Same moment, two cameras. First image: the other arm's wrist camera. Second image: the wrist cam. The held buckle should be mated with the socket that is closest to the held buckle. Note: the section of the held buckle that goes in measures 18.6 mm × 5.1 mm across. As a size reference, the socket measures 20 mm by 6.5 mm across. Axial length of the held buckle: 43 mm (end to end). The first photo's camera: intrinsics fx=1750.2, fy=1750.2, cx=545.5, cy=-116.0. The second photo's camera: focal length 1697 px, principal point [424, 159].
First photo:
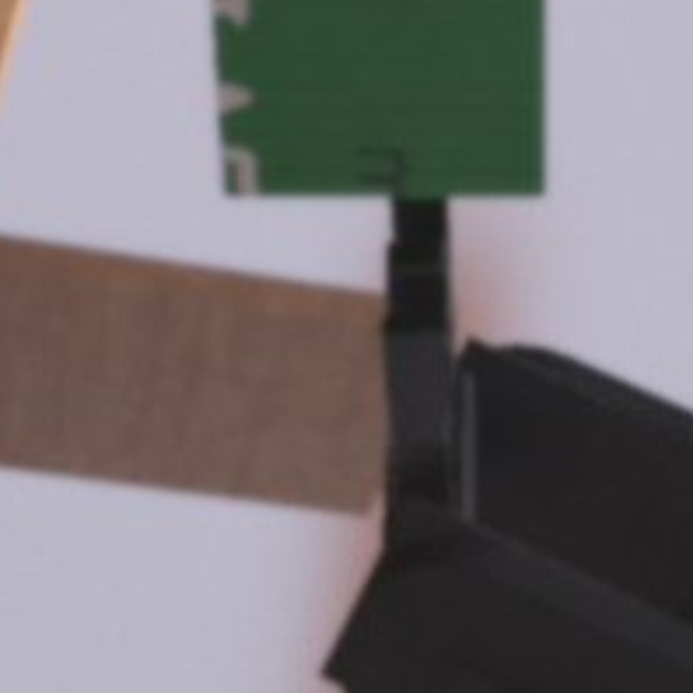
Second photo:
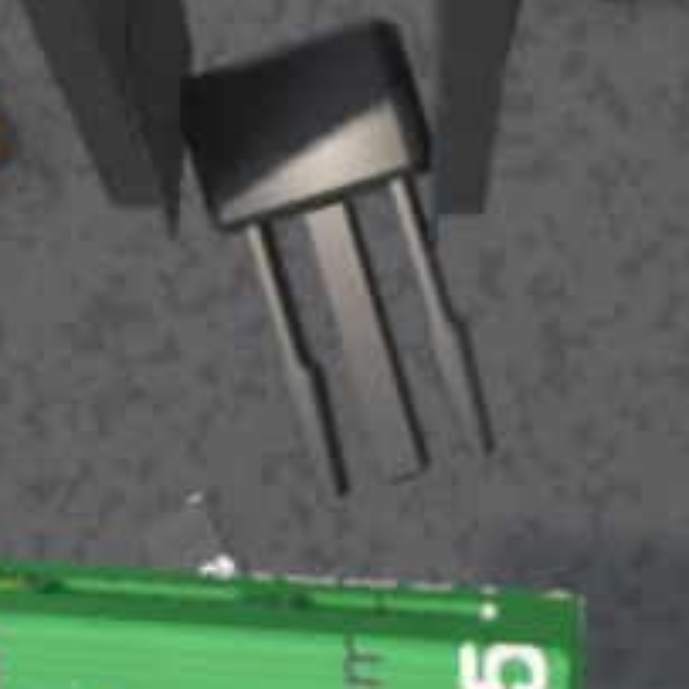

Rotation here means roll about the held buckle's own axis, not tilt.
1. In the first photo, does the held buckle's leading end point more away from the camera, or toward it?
Toward
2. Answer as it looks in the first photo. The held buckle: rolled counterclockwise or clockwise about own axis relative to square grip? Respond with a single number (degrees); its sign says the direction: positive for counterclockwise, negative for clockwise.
11
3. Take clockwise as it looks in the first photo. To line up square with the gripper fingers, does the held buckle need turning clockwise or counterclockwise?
Clockwise
